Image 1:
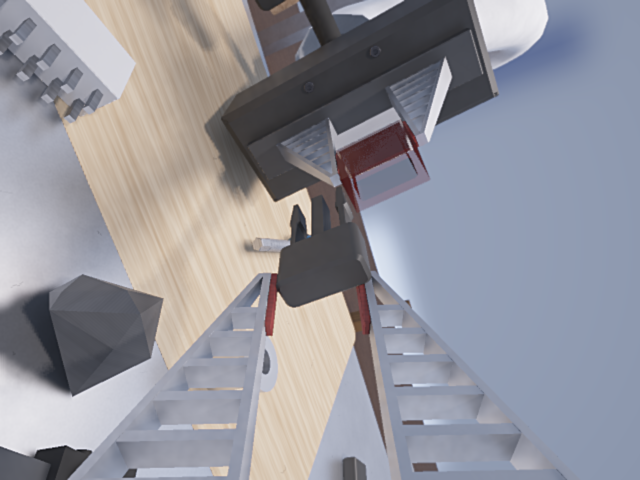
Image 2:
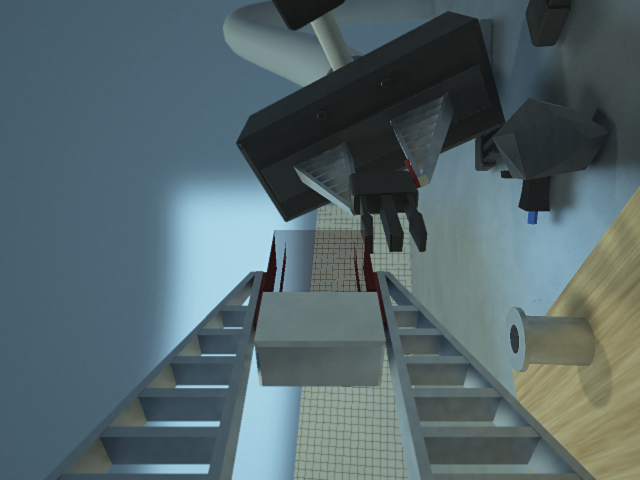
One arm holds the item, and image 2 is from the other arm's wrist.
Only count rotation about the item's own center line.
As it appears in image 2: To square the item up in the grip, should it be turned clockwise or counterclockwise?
Counterclockwise
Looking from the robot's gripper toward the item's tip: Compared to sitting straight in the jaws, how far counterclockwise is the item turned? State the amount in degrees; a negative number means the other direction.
24
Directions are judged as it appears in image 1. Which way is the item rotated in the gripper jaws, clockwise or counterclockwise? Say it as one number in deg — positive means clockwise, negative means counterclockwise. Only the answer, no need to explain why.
-24
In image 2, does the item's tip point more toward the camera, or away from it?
Toward
